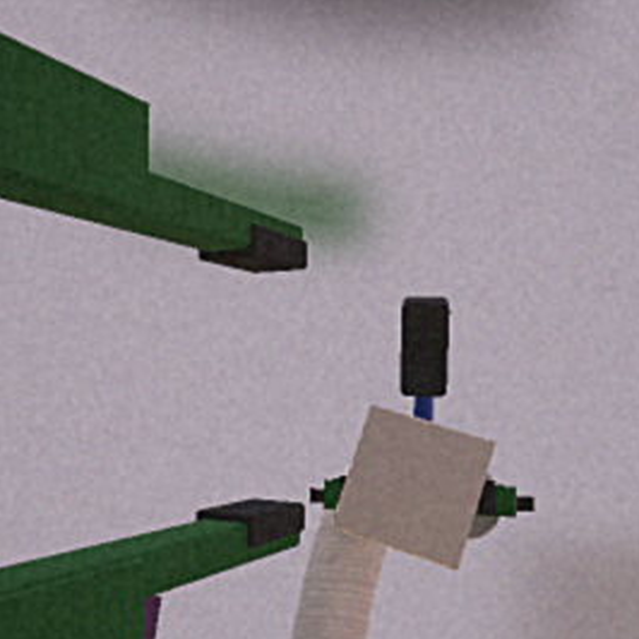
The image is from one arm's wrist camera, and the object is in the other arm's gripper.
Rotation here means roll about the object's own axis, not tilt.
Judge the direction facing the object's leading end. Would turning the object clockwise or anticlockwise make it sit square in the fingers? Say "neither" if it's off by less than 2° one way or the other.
Anticlockwise

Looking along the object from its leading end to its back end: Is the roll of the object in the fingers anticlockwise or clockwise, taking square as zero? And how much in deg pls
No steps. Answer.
Clockwise, 16°

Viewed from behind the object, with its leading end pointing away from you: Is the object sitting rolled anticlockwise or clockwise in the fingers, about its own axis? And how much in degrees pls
Anticlockwise, 16°

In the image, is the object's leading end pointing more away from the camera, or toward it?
Toward

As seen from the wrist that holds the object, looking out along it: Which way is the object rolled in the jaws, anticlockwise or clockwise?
Anticlockwise
